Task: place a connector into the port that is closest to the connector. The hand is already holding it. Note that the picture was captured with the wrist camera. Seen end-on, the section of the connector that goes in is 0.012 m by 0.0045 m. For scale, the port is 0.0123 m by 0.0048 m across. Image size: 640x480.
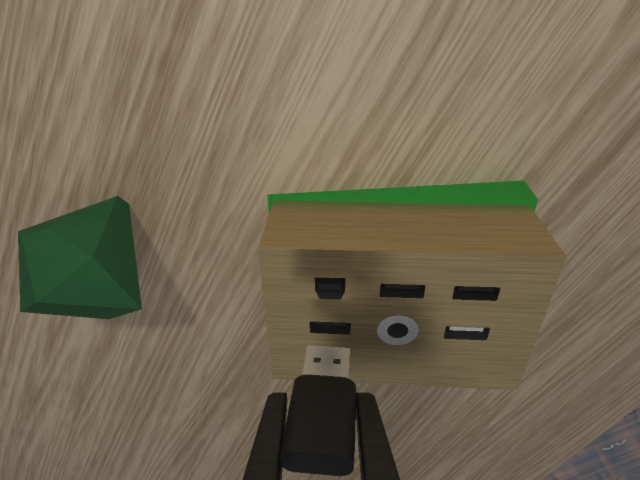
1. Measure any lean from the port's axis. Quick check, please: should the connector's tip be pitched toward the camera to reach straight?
Yes

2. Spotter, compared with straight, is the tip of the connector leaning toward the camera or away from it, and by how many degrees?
Away from the camera, 5°

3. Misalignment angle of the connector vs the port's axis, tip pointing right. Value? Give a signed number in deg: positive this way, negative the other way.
1

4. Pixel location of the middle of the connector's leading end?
(328, 352)

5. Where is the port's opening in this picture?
(330, 328)

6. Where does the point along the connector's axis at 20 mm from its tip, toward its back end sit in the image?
(322, 410)

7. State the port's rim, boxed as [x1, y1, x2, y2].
[309, 321, 350, 334]

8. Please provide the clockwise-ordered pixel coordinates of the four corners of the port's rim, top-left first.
(309, 321), (350, 322), (350, 334), (309, 333)

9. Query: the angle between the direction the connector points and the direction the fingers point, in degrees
7

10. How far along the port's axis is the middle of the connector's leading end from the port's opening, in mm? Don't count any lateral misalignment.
9.4 mm

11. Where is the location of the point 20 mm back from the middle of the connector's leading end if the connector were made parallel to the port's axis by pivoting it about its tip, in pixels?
(324, 415)

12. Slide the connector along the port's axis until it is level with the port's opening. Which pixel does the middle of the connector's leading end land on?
(330, 328)
